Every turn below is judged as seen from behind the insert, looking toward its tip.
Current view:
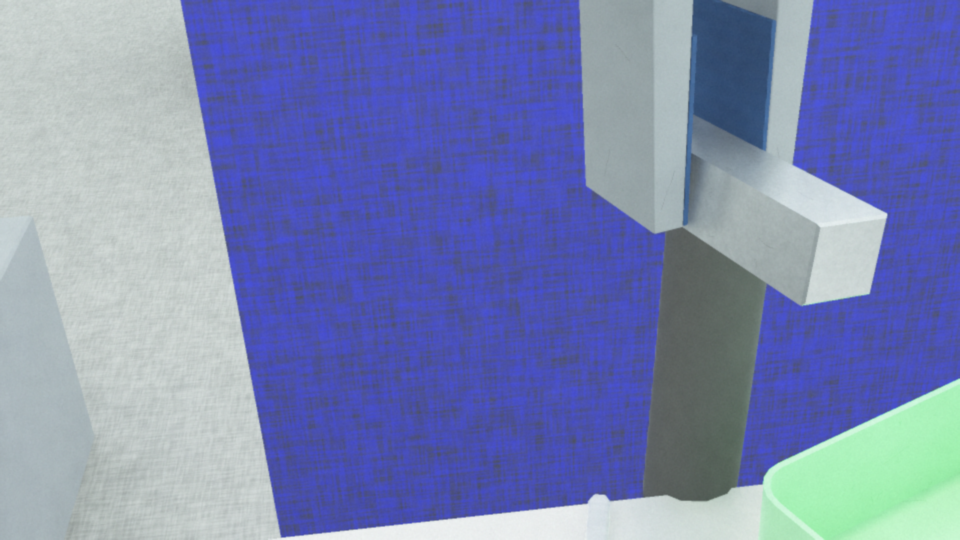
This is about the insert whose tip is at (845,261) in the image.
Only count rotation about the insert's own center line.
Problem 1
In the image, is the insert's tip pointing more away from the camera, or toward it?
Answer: Toward
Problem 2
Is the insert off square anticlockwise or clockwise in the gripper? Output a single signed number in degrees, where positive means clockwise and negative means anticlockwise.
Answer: -6
